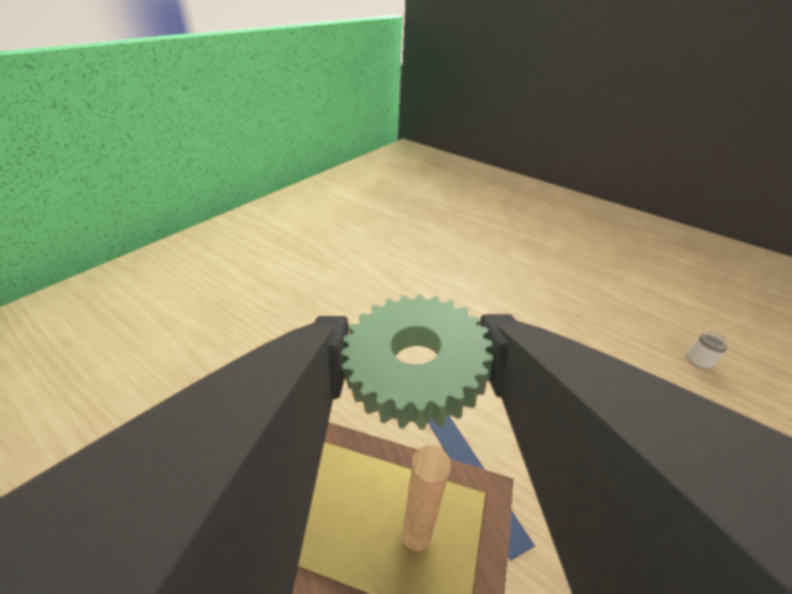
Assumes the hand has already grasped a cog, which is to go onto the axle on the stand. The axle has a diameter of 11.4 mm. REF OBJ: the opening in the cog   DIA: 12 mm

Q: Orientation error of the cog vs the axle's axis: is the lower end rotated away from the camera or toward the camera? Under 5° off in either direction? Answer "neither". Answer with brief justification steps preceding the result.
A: If it were straight, the cog would be seen about 41° from end-on
It's seen about 39° from end-on
Its tail end leans 41 - 39 = 2° toward the camera, so its lower end points away from the camera
So: neither

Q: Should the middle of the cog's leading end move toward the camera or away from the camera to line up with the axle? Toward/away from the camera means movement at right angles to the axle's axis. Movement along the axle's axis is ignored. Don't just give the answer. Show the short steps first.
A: Lower end at x=416, y=364, axle at x=431, y=463
Gap along the axis ≈ 36.3 mm
Pushed straight on, it lands at x=407, y=442
Its miss has a component of 15.5 px away from the camera
Scale that way ≈ 3.08 px/mm
Offset = 15.5 / 3.08 = 5.0 mm
So: Toward

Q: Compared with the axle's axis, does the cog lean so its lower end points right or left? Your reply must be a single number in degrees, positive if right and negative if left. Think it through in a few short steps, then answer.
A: Lower end at x=416, y=364
10 mm back along its center line: x=415, y=337
If it were straight, that would be at x=420, y=336
The difference has a component of 4.5 px left
At about 4.29 px/mm, that's 4.5 / 4.29 = 1.0 mm
Its tail end leans asin(1.0 / 10) = 6° that way, so its lower end points right
So: +6
